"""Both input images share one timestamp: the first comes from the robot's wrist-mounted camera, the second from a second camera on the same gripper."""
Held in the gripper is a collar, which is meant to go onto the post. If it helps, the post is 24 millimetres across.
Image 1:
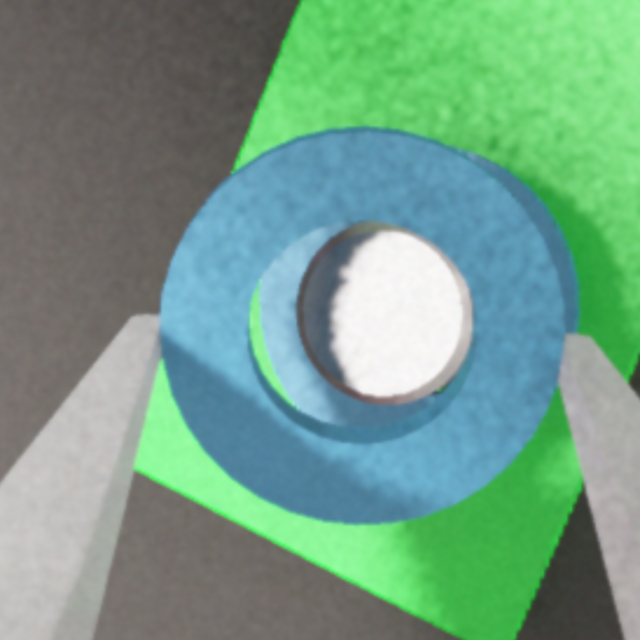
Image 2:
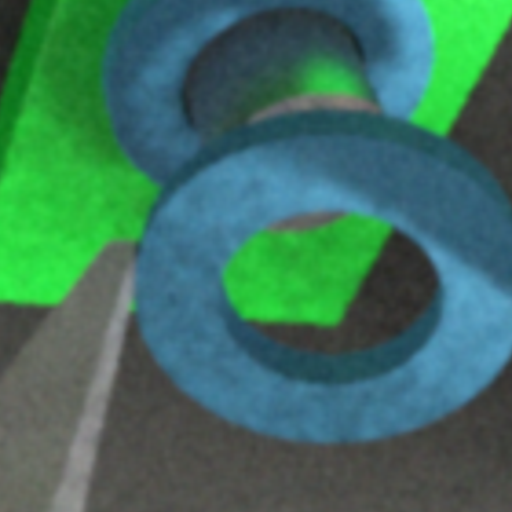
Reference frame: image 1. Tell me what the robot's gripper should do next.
Tilt the collar's back end 15.9° to the left and 10.6° toward the top of the picture, pivoting on its leading end. Move the collar 2 mm to the left. Then slide it straight on.
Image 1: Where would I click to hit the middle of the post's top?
(380, 313)
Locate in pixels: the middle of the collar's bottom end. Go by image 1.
(360, 321)
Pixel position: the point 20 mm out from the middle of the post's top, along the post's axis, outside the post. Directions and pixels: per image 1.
(337, 324)
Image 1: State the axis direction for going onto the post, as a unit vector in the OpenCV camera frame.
[0.29, 0.00, 0.96]
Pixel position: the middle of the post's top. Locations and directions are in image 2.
(309, 173)
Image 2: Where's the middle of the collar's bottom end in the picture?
(331, 271)
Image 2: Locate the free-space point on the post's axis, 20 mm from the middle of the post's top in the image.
(354, 288)
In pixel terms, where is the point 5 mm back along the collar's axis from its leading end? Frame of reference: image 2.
(331, 298)
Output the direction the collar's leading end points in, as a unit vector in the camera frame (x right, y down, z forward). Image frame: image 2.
[0.03, -0.54, 0.84]
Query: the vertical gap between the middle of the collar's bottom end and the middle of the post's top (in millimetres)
17 mm
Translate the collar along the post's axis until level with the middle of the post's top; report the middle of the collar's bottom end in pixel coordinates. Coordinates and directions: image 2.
(295, 177)
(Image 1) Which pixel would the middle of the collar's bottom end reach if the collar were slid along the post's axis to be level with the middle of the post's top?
(394, 311)
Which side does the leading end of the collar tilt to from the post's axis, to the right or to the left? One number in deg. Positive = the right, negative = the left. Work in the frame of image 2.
12.7
